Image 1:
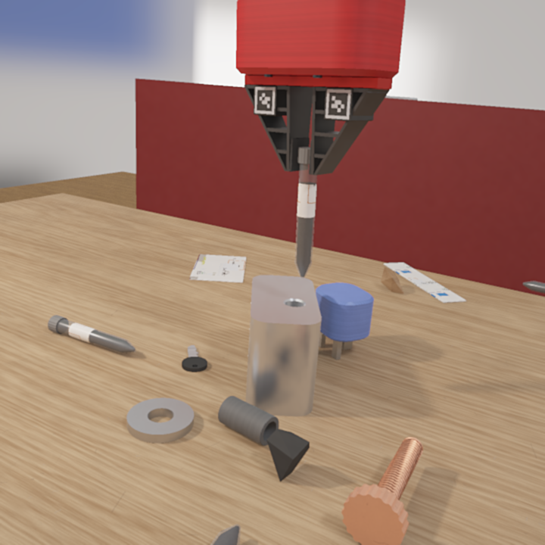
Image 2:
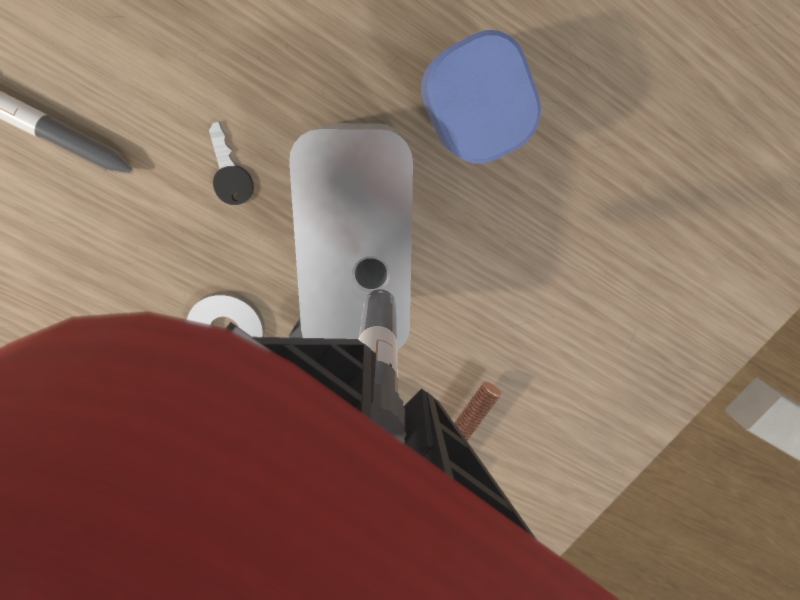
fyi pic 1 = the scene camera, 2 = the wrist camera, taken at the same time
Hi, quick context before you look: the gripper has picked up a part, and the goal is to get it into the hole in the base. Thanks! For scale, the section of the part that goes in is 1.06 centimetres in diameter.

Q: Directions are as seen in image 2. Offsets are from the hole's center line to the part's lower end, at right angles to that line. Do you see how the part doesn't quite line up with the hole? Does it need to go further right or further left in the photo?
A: It needs to go further left.
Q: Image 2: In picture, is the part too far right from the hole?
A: Yes
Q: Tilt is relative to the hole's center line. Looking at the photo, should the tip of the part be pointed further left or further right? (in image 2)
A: It should be pointed further left.
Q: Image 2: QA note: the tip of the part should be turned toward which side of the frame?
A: Left
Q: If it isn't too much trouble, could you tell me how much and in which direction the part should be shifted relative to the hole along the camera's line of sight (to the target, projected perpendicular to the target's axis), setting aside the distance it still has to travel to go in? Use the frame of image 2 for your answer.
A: 1 mm toward the camera
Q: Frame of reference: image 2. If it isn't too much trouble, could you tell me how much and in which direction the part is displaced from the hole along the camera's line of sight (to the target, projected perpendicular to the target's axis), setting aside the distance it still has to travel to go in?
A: 1 mm away from the camera
